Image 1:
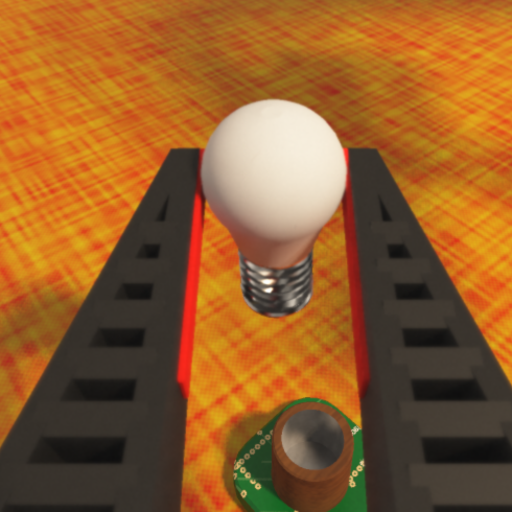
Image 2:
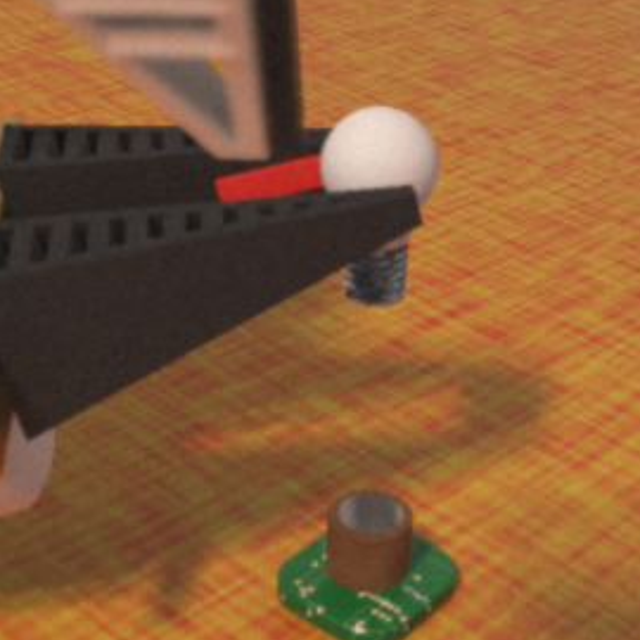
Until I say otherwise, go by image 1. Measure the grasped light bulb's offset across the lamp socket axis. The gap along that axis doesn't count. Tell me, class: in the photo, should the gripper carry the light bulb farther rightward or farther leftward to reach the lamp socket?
It should carry it farther rightward.
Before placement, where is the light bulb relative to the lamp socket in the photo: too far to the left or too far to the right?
It's too far to the left.
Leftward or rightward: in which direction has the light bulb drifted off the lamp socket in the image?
Leftward
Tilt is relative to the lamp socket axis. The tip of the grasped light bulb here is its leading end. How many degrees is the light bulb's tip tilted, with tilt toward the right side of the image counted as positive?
1.7°
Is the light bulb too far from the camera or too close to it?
Too close to the camera, by 1.4 mm.
